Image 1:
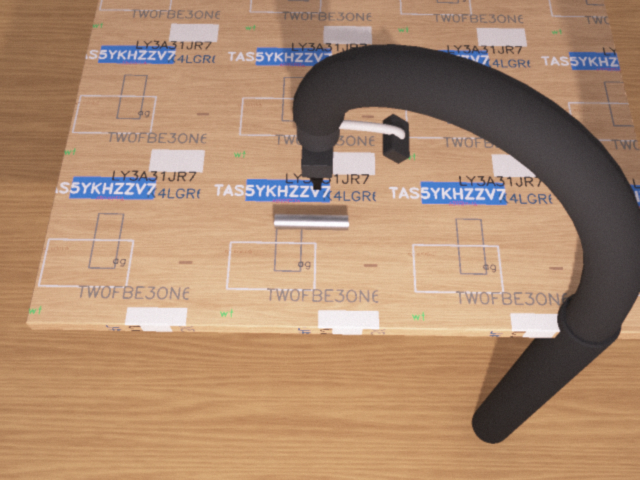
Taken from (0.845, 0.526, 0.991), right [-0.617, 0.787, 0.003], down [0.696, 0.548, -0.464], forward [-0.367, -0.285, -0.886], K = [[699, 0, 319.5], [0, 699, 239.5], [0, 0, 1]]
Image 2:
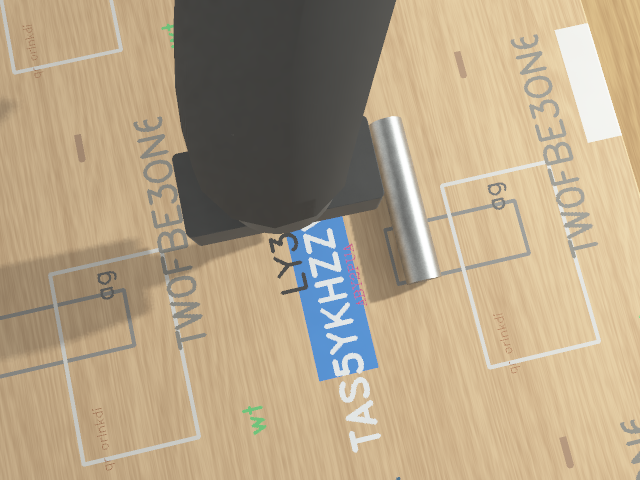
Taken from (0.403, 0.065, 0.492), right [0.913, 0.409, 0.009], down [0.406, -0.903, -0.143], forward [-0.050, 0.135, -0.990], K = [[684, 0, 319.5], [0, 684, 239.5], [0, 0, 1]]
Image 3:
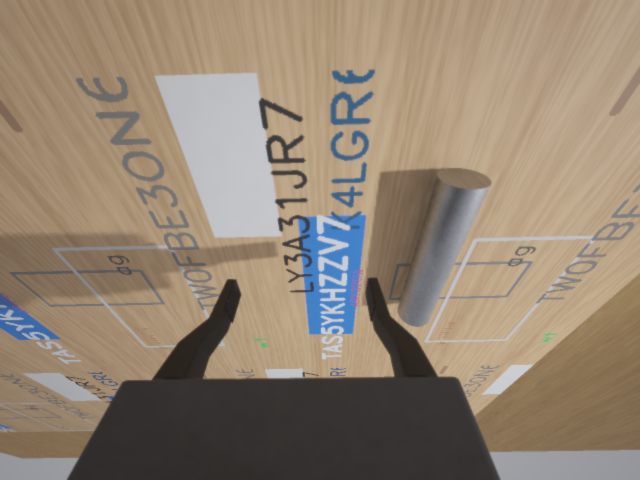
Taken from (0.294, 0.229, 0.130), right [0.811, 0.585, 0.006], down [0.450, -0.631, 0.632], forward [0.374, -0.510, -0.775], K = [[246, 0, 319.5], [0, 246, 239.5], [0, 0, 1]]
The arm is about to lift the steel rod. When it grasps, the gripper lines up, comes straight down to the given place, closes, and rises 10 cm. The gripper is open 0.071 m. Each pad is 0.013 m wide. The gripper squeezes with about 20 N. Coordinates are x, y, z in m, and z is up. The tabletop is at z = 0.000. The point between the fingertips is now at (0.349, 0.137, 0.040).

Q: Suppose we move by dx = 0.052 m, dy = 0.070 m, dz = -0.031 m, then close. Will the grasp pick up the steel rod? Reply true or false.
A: true

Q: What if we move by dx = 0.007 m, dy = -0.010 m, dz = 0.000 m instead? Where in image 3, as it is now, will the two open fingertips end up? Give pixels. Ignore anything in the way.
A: (242, 300) and (363, 299)

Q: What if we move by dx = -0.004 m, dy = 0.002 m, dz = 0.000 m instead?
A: (233, 282) and (363, 280)

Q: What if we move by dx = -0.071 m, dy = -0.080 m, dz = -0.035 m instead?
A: (113, 271) and (211, 270)
